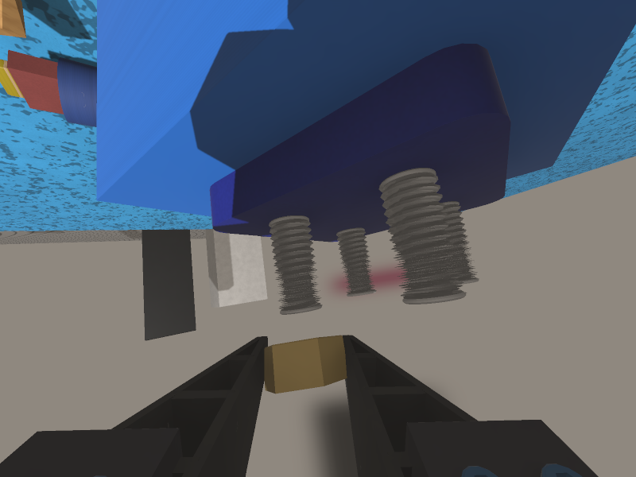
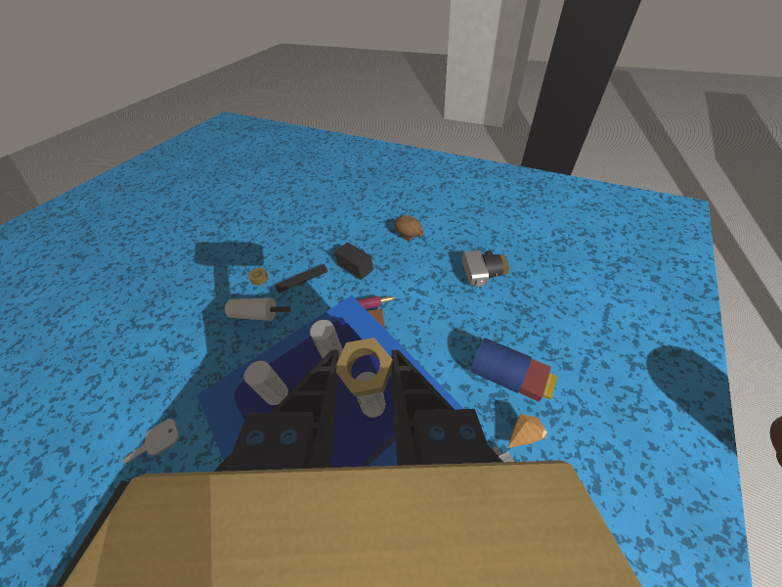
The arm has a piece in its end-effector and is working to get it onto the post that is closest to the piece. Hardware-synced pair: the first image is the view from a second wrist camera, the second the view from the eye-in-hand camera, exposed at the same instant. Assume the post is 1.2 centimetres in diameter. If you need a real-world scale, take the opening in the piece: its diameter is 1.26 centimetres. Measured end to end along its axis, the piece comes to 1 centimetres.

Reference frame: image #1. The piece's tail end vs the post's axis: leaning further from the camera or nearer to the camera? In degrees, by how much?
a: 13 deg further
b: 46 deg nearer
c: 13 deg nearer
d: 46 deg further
c

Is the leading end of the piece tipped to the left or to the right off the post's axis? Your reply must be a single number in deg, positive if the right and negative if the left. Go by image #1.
+1

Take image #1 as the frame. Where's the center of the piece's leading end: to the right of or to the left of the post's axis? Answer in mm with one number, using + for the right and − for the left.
-1

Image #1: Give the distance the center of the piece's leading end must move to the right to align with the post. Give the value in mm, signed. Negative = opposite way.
+1

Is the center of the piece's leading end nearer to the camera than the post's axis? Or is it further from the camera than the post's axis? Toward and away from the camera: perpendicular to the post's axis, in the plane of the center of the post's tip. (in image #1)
Further

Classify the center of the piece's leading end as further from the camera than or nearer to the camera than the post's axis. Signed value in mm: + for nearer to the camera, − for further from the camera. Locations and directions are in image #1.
-2

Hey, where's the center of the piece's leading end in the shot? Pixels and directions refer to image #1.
(302, 341)

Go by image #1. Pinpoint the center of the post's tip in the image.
(301, 310)

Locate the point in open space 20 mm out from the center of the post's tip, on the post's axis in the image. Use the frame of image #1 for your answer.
(312, 390)

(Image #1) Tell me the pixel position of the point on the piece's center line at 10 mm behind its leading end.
(306, 383)

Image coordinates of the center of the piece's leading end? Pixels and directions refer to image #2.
(366, 370)

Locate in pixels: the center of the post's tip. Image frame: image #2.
(366, 384)

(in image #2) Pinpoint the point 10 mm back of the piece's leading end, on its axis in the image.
(363, 364)

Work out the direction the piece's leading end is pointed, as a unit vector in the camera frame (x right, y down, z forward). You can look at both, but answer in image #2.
[0.06, 0.44, 0.90]

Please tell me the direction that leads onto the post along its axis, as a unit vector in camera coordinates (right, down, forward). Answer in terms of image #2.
[0.07, 0.63, 0.77]

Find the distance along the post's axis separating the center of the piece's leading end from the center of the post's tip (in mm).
8 mm

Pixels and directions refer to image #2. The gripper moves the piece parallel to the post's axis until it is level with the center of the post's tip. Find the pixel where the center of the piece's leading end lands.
(369, 378)

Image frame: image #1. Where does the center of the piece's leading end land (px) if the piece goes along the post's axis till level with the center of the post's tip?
(297, 310)

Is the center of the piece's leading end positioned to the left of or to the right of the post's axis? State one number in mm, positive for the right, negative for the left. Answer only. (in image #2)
+2

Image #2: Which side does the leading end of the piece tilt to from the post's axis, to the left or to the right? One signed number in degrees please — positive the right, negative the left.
+4

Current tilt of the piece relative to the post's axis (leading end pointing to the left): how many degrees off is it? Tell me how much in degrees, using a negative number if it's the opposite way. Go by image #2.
-4
